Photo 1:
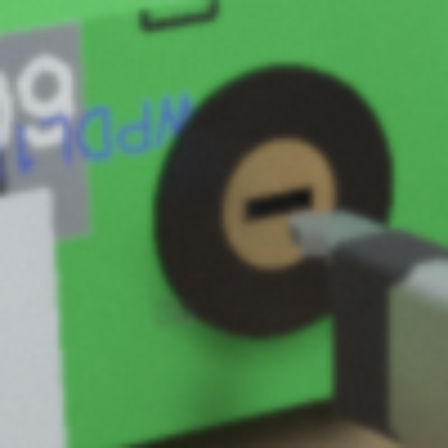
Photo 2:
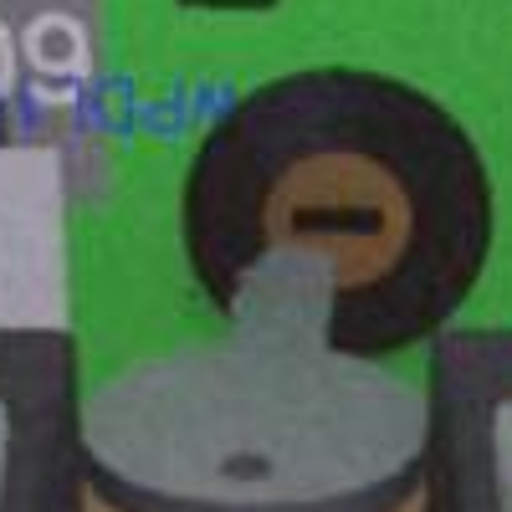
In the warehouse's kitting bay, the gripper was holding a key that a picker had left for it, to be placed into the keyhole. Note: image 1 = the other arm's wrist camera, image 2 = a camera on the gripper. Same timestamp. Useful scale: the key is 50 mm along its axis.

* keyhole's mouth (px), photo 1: (279, 204)
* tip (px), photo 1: (298, 224)
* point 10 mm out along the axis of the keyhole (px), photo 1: (328, 223)
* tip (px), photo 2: (290, 255)
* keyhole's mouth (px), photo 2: (336, 220)
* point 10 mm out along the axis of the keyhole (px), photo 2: (336, 260)
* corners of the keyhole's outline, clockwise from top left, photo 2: (290, 207), (383, 208), (382, 234), (290, 233)
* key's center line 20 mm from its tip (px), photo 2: (273, 342)
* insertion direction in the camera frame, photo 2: [0.04, -0.34, 0.94]
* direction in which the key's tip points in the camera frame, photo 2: [0.08, -0.31, 0.95]
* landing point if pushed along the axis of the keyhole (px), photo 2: (293, 212)
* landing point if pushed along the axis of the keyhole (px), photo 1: (246, 203)

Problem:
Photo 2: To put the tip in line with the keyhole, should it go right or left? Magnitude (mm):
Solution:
4.4 mm right

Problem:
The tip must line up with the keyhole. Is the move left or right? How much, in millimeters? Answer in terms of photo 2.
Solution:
4.4 mm right

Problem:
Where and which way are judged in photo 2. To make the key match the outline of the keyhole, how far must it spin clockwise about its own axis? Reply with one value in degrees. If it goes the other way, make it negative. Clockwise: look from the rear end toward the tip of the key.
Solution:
0

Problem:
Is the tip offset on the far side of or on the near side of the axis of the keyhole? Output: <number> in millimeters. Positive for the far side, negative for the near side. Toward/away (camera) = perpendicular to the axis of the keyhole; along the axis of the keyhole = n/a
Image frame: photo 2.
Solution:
-0.7

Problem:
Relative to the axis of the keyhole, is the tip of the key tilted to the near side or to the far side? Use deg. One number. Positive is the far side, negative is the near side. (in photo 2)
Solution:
2

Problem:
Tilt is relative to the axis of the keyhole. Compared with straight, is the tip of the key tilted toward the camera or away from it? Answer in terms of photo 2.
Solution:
The tip is tilted 2° away from the camera.

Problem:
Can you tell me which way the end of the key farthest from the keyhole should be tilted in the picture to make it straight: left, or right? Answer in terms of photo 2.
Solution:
Right

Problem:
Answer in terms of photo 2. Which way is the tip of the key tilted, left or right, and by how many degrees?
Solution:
Right, 2 degrees
